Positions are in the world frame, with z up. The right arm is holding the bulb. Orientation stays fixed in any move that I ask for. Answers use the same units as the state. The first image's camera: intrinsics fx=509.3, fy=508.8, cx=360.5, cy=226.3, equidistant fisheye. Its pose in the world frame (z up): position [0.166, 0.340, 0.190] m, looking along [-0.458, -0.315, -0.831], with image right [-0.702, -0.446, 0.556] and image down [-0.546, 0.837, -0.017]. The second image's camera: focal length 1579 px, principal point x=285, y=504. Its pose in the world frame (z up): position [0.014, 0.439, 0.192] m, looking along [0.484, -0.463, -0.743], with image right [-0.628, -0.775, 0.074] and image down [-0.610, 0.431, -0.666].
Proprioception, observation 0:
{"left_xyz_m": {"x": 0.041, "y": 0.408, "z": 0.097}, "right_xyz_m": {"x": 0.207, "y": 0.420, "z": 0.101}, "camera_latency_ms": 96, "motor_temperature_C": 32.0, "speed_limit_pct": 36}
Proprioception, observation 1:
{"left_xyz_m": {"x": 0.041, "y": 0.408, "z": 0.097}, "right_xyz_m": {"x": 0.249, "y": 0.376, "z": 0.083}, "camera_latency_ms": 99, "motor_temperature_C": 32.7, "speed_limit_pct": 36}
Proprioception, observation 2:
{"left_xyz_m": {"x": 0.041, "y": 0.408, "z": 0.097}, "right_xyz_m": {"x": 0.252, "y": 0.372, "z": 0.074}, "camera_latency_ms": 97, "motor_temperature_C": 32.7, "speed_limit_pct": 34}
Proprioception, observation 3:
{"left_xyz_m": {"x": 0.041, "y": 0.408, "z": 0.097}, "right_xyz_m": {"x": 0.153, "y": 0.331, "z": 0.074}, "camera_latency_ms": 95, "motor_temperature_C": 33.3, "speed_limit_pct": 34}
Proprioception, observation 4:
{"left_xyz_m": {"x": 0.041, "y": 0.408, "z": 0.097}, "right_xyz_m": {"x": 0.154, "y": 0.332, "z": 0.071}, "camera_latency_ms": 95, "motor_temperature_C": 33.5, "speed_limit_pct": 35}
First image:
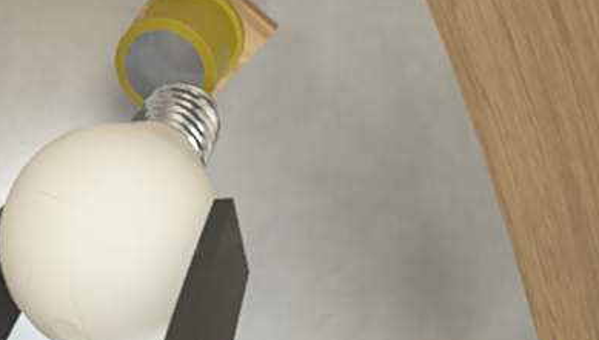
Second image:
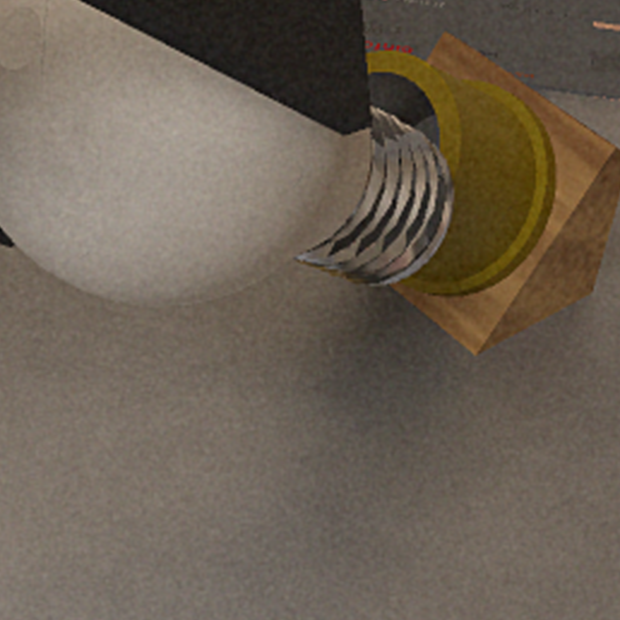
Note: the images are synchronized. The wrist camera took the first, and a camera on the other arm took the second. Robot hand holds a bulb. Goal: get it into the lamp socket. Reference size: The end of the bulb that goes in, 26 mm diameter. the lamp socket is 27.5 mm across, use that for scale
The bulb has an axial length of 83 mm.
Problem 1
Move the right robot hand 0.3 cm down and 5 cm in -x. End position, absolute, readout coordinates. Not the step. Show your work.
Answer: Now at {"x": 0.154, "y": 0.332, "z": 0.071}
Move by {"x": -0.050, "y": 0.000, "z": -0.003}
x: 0.154 - 0.050 = 0.104
y: 0.332 + 0.000 = 0.332
z: 0.071 - 0.003 = 0.068
=> {"x": 0.104, "y": 0.332, "z": 0.068}
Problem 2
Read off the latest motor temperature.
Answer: 33.5 C
